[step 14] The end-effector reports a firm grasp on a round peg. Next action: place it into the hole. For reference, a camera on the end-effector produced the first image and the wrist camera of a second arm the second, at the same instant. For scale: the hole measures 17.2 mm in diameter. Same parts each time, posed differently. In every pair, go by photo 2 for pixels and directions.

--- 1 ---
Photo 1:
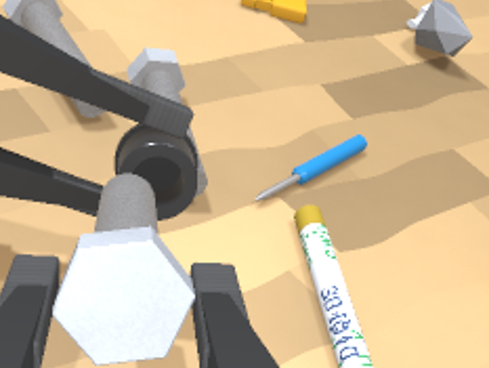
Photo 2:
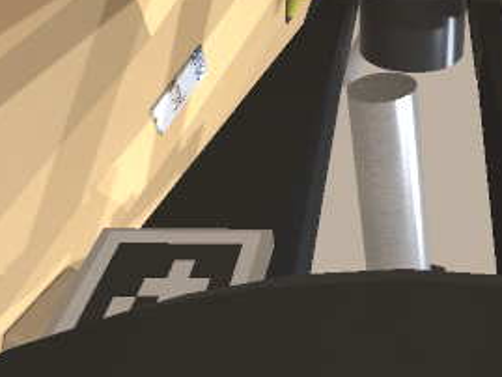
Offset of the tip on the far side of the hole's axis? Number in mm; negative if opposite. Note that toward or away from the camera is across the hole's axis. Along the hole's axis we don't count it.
-7.2
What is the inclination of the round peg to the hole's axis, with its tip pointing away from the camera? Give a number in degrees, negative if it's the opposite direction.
+2.2

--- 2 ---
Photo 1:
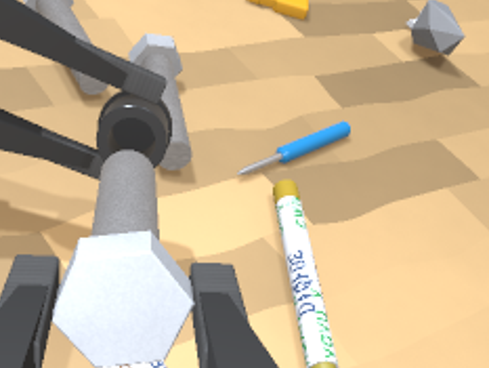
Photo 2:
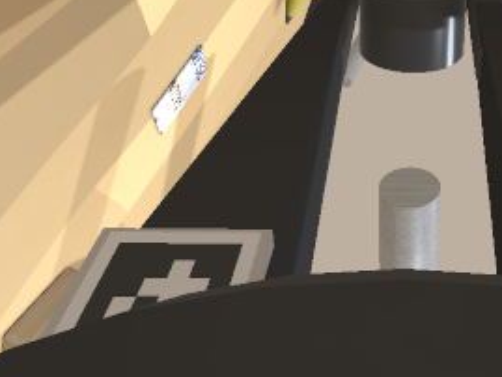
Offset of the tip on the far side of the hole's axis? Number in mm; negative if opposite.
+1.6
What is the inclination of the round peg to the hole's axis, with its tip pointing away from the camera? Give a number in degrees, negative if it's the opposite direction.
-3.3

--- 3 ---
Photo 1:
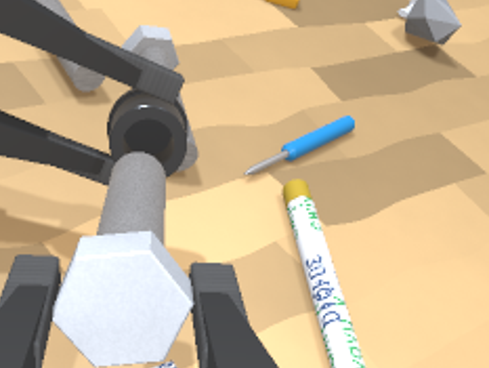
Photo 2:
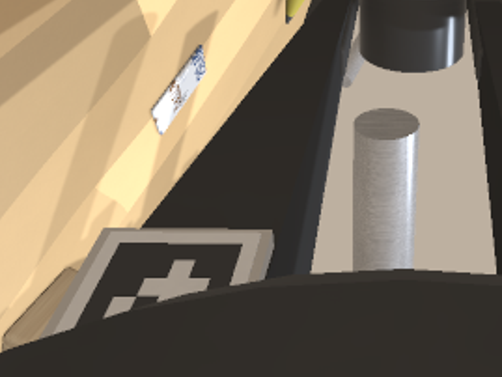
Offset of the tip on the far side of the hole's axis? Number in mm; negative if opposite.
-0.9
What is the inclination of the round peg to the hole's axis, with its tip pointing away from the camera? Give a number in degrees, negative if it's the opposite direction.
+2.3
